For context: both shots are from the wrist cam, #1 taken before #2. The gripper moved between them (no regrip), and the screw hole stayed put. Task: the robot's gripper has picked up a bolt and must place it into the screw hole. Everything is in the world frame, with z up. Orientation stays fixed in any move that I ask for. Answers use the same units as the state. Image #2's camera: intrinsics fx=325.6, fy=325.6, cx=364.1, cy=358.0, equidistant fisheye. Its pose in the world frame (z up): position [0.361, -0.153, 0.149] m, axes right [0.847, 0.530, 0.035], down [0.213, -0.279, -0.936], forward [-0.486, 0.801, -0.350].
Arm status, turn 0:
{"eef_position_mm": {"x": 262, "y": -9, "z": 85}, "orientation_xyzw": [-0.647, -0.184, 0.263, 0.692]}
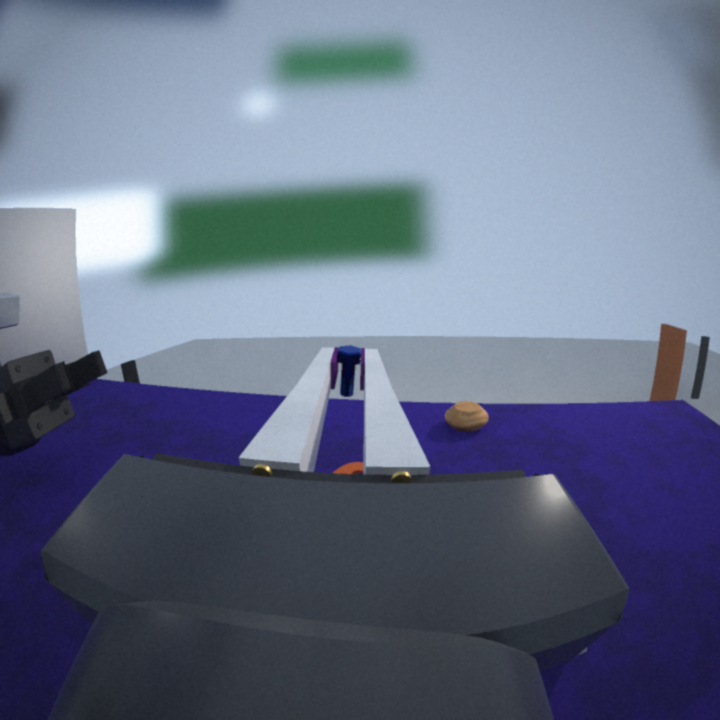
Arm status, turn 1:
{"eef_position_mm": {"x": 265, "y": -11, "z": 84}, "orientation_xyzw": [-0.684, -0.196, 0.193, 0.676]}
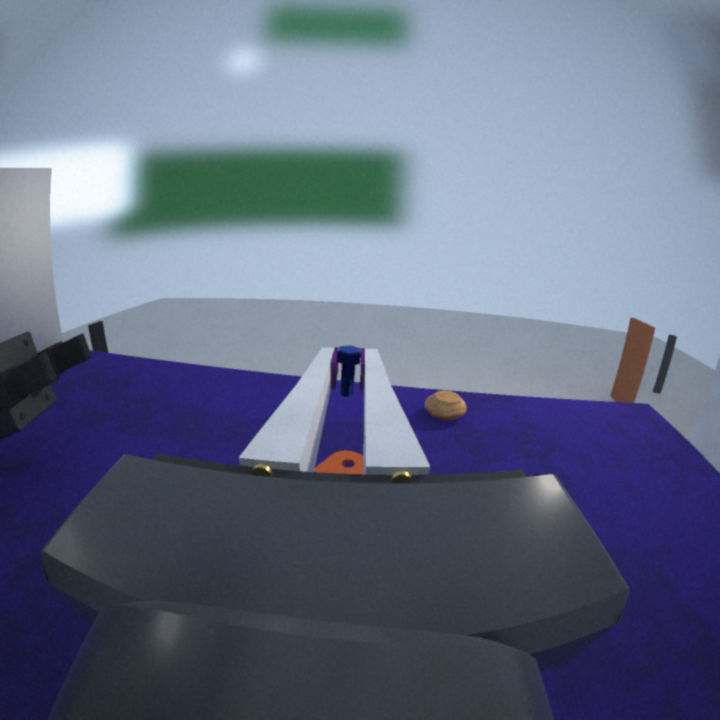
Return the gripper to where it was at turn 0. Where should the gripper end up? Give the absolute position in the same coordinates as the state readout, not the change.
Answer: {"x": 262, "y": -9, "z": 85}
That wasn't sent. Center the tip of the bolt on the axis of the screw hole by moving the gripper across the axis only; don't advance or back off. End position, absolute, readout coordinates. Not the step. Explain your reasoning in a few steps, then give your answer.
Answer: Now at {"x": 265, "y": -11, "z": 84}
Move by {"x": 1, "y": 1, "z": 0}
x: 265 + 1 = 266
y: -11 + 1 = -10
z: 84 + 0 = 84
Answer: {"x": 266, "y": -10, "z": 84}
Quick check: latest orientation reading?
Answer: [-0.684, -0.196, 0.193, 0.676]
